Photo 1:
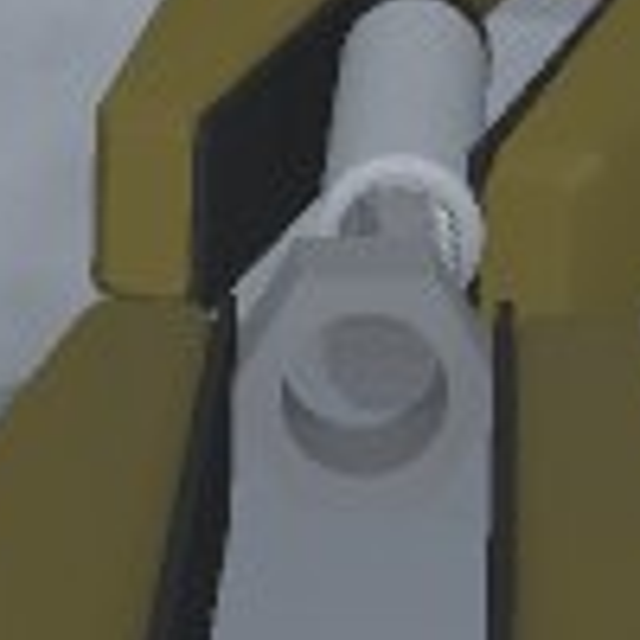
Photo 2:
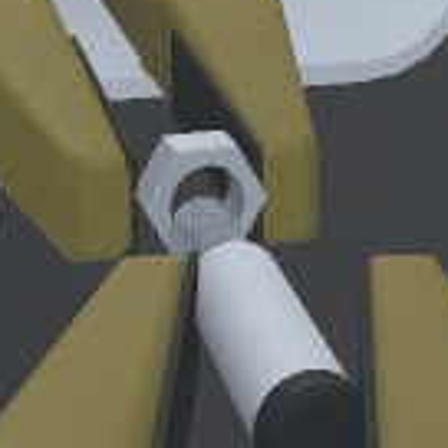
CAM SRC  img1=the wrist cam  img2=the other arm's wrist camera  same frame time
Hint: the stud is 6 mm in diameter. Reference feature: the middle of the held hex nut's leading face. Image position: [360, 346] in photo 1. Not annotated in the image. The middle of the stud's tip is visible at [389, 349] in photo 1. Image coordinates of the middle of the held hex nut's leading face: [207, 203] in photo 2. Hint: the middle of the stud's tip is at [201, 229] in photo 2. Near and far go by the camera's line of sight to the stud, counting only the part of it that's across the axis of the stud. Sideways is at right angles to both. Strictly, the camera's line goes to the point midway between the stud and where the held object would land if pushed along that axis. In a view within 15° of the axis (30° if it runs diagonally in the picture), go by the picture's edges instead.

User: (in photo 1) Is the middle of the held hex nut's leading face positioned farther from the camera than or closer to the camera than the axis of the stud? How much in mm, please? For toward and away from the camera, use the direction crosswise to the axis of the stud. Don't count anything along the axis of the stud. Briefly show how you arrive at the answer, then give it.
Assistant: Photo 1: leading end at [360, 346], stud at [389, 349]
Photo 2: leading end at [207, 203], stud at [201, 229]
Let g be the gap along the axis, d the offset away from photo 1's camera, and s the offset to the right in photo 1
s ≈ -1.2 mm
In photo 1 it looks 0.0 mm out along the axis: 0.36 g + 0.93 d + 0.01 s = 0.0
In photo 2 it looks 1.6 mm out along the axis: 0.38 g - 0.85 d + 0.38 s = 1.6
Solving: g = 2.9 mm, d = -1.1 mm
Final answer: 1.1 mm closer
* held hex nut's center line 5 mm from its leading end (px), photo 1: [364, 393]
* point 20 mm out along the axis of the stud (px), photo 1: [371, 550]
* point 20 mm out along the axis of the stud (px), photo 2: [162, 158]
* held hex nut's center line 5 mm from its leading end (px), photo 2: [193, 186]
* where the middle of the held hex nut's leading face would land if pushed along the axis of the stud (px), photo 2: [214, 215]
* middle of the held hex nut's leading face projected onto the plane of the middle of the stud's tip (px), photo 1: [363, 320]
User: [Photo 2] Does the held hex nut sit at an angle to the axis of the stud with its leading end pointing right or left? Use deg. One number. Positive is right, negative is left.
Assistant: 4
